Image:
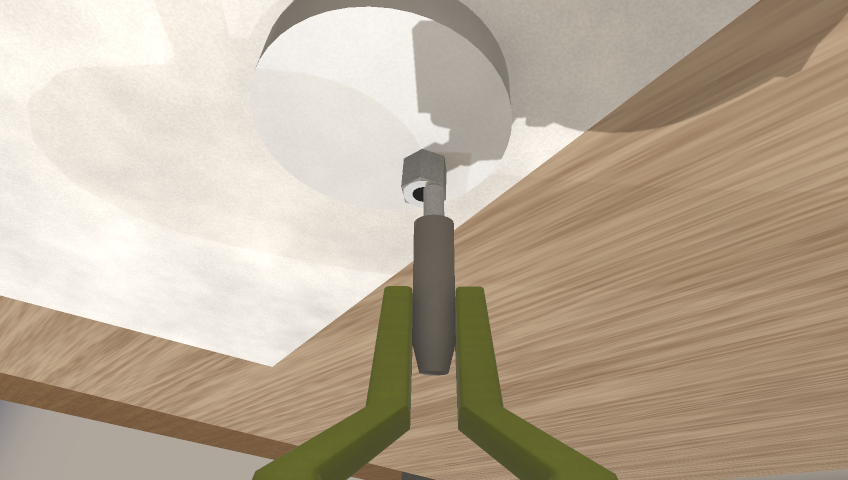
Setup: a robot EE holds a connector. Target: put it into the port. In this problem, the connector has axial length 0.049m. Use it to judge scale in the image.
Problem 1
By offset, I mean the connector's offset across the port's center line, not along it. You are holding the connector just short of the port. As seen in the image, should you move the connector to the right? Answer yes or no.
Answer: No
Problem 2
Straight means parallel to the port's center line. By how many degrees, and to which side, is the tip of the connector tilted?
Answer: 3° to the left
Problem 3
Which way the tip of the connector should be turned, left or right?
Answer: It should be turned to the right.
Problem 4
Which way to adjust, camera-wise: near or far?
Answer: Far.
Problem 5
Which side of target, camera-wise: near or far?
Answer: Near.
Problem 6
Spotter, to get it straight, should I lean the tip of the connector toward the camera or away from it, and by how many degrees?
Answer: Away from the camera, 11°
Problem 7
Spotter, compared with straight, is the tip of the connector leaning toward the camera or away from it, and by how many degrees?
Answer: Toward the camera, 11°
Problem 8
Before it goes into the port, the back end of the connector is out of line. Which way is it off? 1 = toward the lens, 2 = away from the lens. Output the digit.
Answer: 2
